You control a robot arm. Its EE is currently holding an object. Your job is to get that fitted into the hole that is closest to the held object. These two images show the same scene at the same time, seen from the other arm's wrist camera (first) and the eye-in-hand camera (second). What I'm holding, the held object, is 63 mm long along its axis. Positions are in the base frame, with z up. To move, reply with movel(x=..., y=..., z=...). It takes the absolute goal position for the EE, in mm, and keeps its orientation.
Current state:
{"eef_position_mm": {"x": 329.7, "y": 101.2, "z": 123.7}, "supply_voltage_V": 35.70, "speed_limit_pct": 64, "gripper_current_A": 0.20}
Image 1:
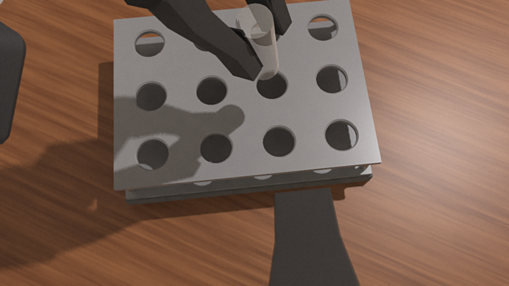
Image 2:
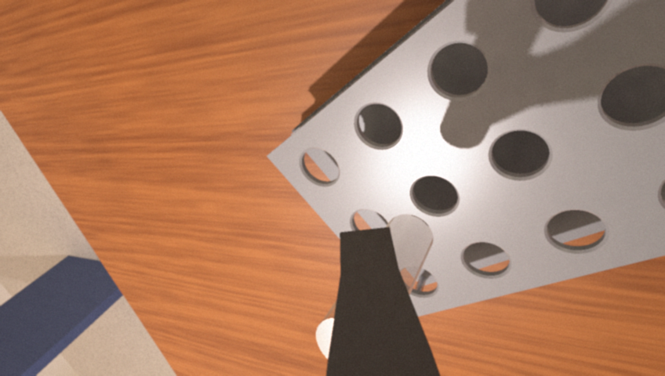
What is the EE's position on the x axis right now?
329.7
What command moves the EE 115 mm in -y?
movel(x=329.7, y=-13.8, z=123.7)
